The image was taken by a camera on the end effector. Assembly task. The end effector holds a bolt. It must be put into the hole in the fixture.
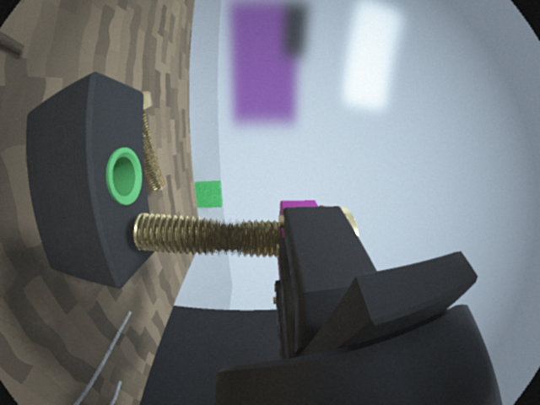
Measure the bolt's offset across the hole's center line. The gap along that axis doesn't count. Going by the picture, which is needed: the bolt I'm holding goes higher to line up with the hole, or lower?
higher
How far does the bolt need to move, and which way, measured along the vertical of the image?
29 mm toward the top
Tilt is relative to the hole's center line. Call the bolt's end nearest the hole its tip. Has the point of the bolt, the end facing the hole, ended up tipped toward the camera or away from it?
Toward the camera
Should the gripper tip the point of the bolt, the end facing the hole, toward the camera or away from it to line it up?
Away from it
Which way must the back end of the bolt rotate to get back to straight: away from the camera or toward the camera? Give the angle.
Toward the camera, 8°
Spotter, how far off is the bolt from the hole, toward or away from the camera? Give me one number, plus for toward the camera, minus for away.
-4 mm
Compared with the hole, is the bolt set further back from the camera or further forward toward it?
Further back
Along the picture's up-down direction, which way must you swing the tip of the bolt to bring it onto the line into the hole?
Downward
